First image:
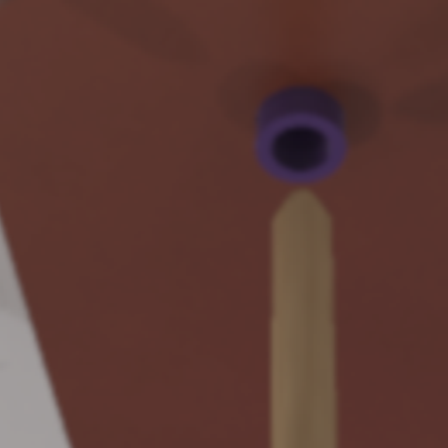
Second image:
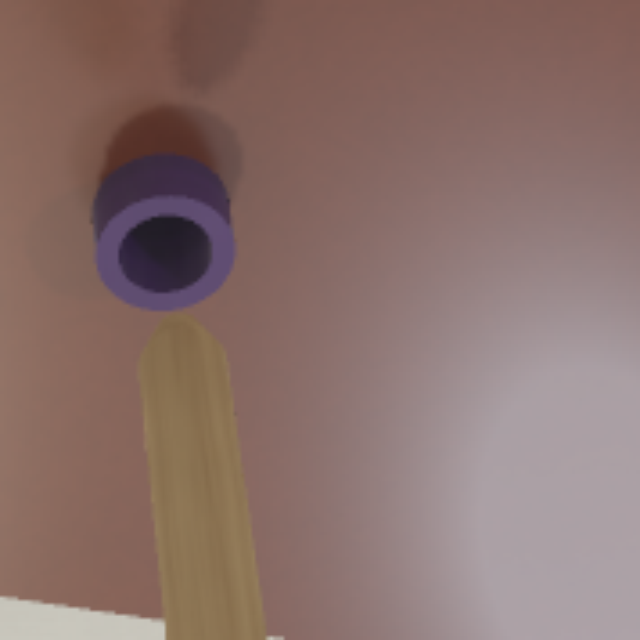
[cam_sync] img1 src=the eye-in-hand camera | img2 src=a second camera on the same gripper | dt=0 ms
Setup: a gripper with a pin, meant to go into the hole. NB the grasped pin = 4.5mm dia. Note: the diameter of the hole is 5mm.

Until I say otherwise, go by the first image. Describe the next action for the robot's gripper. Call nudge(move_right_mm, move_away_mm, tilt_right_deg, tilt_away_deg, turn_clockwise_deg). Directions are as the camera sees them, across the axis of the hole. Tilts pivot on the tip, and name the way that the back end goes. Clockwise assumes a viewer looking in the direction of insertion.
nudge(-0.1, -0.2, 0, -1, 0)
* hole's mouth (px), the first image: (300, 149)
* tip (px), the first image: (302, 200)
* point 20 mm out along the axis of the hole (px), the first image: (303, 319)
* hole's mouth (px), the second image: (165, 254)
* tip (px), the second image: (178, 330)
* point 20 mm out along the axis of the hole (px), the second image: (195, 517)
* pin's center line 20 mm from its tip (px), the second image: (213, 616)
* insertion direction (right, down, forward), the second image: [-0.09, -0.42, 0.90]
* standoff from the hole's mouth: 6 mm
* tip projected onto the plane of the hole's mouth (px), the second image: (169, 254)
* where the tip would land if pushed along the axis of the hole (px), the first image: (301, 151)
